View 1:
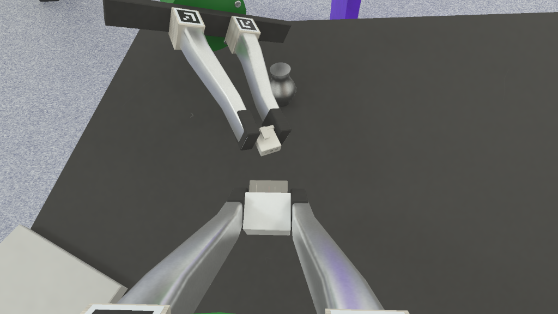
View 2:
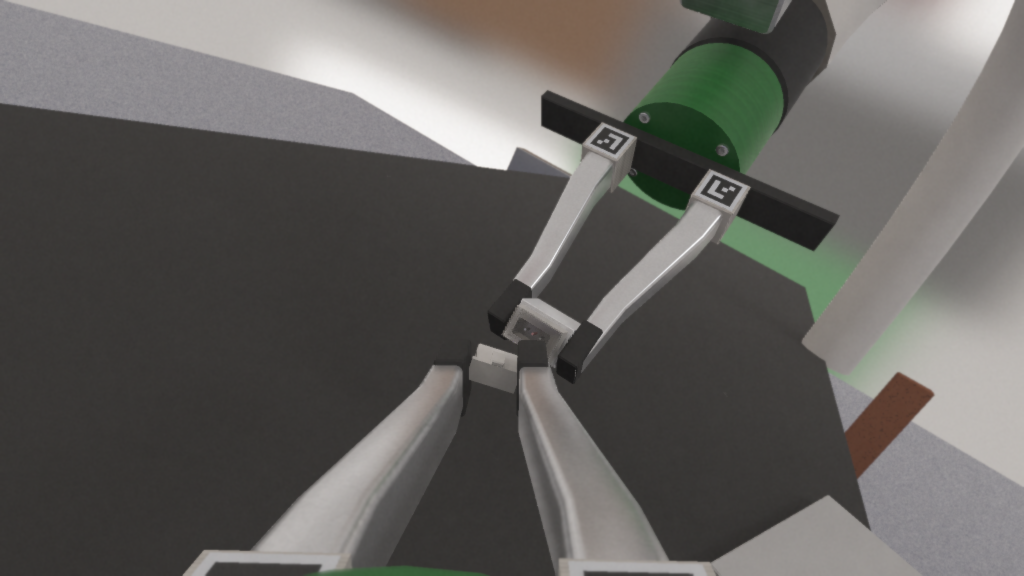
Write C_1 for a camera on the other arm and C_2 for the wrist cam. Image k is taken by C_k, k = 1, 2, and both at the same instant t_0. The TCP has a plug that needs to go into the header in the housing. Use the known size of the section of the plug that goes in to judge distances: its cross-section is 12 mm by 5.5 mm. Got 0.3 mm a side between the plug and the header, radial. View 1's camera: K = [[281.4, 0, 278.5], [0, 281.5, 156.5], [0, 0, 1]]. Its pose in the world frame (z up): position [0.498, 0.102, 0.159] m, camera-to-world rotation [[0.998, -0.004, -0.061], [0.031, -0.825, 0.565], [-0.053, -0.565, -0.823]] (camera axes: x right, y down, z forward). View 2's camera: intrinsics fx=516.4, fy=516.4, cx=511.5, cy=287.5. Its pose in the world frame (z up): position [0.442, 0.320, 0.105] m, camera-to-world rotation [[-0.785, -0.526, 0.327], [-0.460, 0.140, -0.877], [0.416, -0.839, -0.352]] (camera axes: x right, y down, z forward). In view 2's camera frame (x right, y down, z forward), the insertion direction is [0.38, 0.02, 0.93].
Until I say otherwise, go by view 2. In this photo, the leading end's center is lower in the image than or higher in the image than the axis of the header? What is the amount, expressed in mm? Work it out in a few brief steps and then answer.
Leading end at (495, 357), header at (530, 334)
Gap along the axis ≈ 21.2 mm
Pushed straight in, it lands at (521, 350)
Its miss has a component of 14.0 px toward the bottom of the picture
Scale that way ≈ 3.05 px/mm
Offset = 14.0 / 3.05 = 4.6 mm
Answer: lower, 4.6 mm
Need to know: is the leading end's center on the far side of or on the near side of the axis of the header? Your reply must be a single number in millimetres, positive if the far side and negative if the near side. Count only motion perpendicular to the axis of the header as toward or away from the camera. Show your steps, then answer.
View 2: leading end at (495, 357), header at (530, 334)
View 1: leading end at (271, 151), header at (269, 183)
Let g be the gap along the axis, d the offset away from view 2's camera, and s the offset downward in view 2
s ≈ 4.6 mm
In view 2 it looks 11.4 mm out along the axis: 0.35 g + 0.94 d - 0.04 s = 11.4
In view 1 it looks 18.1 mm out along the axis: 0.95 g - 0.2 d - 0.24 s = 18.1
Solving: g = 21.2 mm, d = 4.4 mm
Answer: 4.4
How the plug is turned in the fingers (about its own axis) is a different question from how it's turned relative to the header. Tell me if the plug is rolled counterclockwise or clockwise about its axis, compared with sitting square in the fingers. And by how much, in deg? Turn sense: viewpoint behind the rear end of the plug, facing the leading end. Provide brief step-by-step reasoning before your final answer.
Across its leading end, its midline runs from (476, 351) to (515, 363)
Square in the fingers, that would run from (475, 357) to (516, 357)
So it's rolled about 18° clockwise
Answer: clockwise, 18 degrees
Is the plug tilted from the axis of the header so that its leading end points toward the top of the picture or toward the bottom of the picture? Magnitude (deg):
up, 18 degrees
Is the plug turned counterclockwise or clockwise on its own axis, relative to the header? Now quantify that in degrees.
counterclockwise, 8 degrees
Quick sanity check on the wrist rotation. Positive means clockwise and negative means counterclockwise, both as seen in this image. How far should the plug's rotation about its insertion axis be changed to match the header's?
8°
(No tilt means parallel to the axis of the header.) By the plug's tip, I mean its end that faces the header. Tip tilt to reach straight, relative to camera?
17° toward the camera.
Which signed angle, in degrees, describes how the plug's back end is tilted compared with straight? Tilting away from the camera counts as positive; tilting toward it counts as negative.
-17°
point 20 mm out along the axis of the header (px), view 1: (270, 147)
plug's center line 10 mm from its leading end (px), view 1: (264, 136)
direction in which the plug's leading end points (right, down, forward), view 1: [0.40, 0.82, -0.41]
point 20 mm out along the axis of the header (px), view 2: (507, 338)
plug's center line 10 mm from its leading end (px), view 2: (493, 370)
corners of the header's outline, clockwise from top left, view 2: (519, 316), (551, 336), (542, 352), (511, 332)
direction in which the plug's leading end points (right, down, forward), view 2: [0.02, -0.22, 0.98]
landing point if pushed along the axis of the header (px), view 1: (270, 187)
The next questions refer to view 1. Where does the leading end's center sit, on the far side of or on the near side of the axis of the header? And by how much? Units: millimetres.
far side, 6.4 mm
